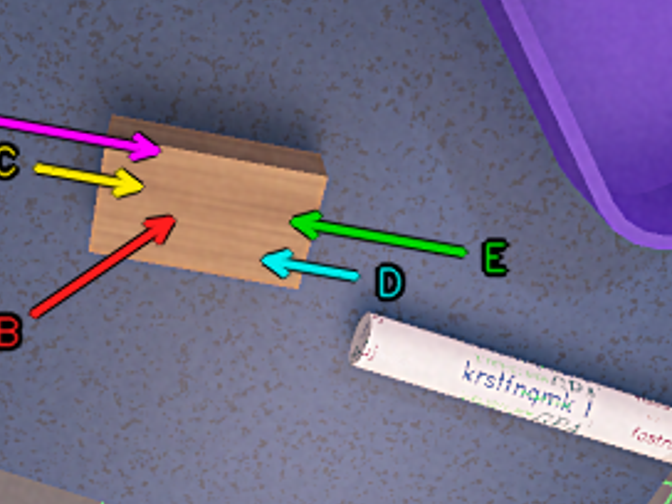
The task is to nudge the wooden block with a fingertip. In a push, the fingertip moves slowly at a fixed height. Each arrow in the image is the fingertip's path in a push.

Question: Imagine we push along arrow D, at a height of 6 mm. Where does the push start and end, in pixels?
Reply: From (354, 276) to (266, 260)

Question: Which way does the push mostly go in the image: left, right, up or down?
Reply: left

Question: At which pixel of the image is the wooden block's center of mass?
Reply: (205, 202)

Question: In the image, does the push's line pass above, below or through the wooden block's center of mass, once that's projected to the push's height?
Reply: Below it

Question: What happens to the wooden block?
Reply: It slides, and turns clockwise by about 10° (seen from above).
